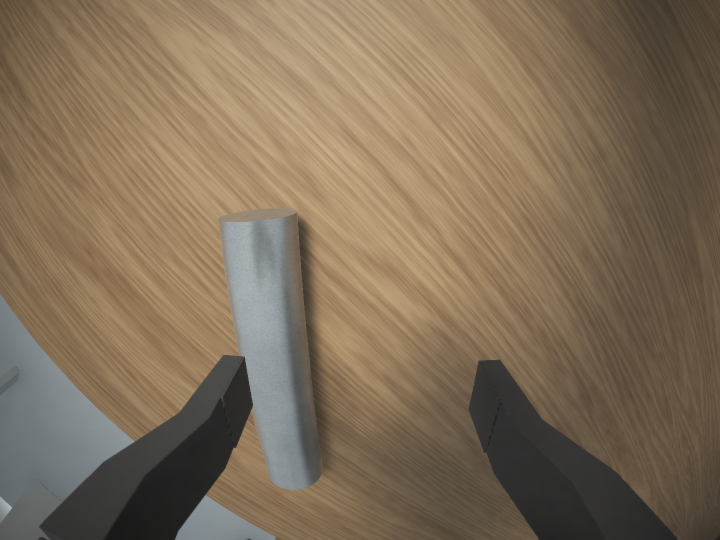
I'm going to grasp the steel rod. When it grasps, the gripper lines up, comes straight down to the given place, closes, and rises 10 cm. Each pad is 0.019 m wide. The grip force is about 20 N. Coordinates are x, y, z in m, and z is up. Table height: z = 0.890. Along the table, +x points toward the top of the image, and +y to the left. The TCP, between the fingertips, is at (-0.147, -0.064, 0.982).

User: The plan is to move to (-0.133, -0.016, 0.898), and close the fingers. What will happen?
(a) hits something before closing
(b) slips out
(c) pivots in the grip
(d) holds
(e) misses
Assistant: c
